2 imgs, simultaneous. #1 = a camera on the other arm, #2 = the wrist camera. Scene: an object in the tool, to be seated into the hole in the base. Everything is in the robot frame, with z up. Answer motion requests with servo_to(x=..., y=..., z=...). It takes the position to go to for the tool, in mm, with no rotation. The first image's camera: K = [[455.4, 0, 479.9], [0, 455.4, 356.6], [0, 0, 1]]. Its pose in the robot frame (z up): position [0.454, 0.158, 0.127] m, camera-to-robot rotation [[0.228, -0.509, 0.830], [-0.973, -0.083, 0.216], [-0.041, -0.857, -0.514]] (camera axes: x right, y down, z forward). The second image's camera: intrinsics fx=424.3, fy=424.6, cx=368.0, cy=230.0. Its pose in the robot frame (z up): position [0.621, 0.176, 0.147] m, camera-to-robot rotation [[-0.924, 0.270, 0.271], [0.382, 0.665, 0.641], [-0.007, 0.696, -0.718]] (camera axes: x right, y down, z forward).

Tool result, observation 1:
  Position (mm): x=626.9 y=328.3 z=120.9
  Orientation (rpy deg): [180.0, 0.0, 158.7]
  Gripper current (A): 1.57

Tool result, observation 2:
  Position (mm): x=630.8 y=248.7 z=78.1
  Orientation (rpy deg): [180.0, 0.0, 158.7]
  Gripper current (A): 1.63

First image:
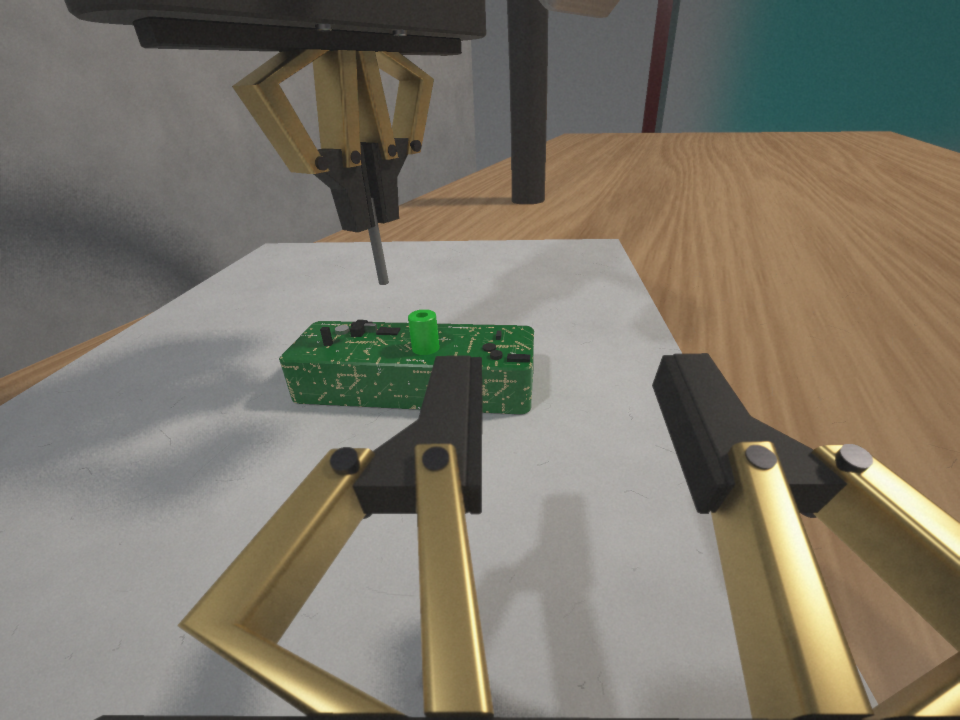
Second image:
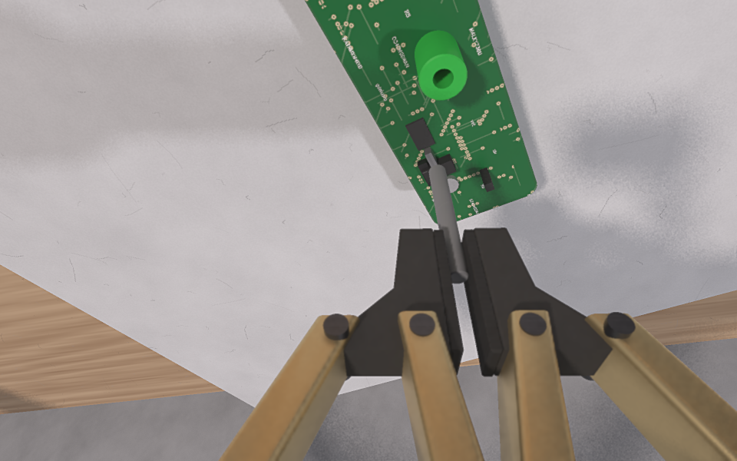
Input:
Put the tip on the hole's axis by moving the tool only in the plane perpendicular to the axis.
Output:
servo_to(x=622.3, y=228.8, z=78.1)

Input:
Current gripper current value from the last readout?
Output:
1.63 A

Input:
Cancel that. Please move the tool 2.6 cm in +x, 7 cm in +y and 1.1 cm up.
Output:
servo_to(x=656.8, y=318.7, z=89.1)
